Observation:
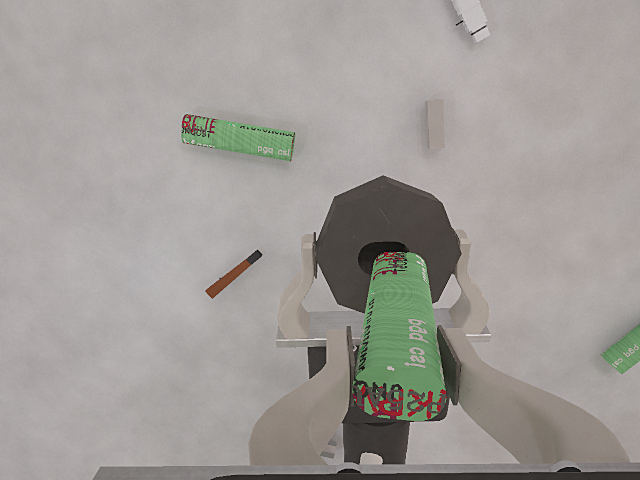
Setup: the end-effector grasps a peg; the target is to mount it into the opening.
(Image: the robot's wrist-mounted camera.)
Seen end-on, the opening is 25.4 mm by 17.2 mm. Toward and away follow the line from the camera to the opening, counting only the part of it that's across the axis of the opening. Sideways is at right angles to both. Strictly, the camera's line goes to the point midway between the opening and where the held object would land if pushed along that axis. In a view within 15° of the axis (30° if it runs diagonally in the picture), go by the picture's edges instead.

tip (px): (399, 268)
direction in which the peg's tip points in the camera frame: [0.17, -0.29, 0.94]
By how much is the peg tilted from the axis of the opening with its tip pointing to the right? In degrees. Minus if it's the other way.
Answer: +9
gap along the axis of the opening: 13.9 mm
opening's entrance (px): (384, 258)
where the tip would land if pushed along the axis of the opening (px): (394, 257)
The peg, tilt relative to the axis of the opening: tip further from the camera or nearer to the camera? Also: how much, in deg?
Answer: 4° further
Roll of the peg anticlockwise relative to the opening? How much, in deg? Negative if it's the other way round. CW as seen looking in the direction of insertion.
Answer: -1
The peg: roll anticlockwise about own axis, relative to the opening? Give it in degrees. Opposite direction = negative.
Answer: -1
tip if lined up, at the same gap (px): (388, 269)
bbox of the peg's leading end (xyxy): [373, 251, 426, 285]
